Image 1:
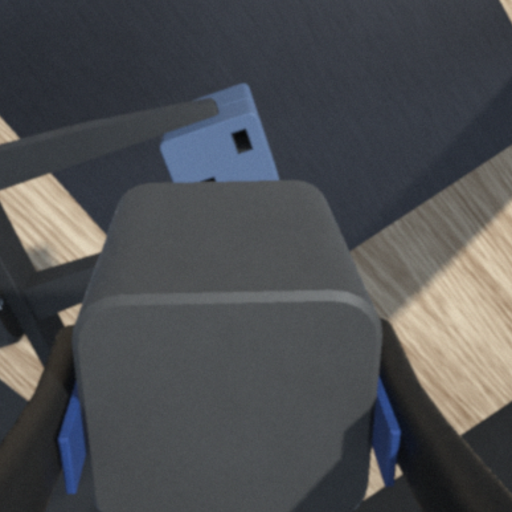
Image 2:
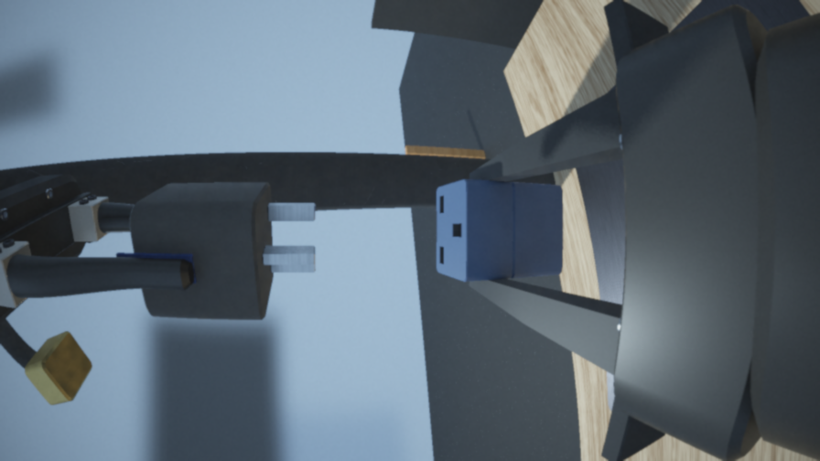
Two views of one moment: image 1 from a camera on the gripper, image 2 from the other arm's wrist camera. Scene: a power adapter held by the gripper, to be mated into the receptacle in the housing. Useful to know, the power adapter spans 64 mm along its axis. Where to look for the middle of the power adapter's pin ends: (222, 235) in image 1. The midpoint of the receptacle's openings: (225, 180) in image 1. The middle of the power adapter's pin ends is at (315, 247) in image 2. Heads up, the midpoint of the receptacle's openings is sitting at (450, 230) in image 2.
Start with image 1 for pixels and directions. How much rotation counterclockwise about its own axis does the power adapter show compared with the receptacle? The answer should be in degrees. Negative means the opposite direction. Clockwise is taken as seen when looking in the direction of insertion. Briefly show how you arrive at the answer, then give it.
Across its tip, its midline runs from (175, 236) to (268, 234)
Matched to the receptacle, that would run from (178, 250) to (266, 221)
So it's rolled about 18° clockwise
Final answer: -18

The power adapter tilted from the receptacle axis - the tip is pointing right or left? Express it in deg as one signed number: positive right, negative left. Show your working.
Tip at (222, 235)
50 mm back along its center line: (226, 365)
If it were straight, that would be at (226, 365)
The difference has a component of 0.0 px left
At about 5.91 px/mm, that's 0.0 / 5.91 = 0.0 mm
Its back end leans asin(0.0 / 50) = 0° that way
Final answer: 0

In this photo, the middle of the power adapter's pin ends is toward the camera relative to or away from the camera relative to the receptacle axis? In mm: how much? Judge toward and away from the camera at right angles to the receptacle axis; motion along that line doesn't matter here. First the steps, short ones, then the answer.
Image 1: tip at (222, 235), receptacle at (225, 180)
Image 2: tip at (315, 247), receptacle at (450, 230)
Let g be the gap along the axis, d the offset away from image 1's camera, and s the offset to the right in image 1
s ≈ -1.6 mm
In image 1 it looks 13.4 mm out along the axis: 0.35 g + 0.93 d + 0.01 s = 13.4
In image 2 it looks 50.1 mm out along the axis: 0.93 g - 0.11 d + 0.35 s = 50.1
Solving: g = 53.8 mm, d = -5.8 mm
Final answer: toward, 5.8 mm

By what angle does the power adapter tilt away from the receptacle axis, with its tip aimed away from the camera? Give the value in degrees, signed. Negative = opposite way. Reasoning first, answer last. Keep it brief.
If it were straight, the power adapter would be seen about 26° from end-on
It's seen about 26° from end-on
Its back end leans 26 - 26 = 0°
Final answer: 0

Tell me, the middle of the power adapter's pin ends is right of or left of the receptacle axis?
left
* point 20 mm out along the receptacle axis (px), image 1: (226, 204)
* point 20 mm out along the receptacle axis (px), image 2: (402, 230)
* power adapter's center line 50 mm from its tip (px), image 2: (189, 246)
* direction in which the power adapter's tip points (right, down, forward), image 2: [0.97, 0.00, 0.24]
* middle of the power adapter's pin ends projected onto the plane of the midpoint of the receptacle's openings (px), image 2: (449, 245)
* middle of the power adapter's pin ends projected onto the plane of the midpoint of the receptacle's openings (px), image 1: (219, 163)

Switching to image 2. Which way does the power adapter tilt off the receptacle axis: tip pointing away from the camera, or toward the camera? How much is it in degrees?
0 degrees
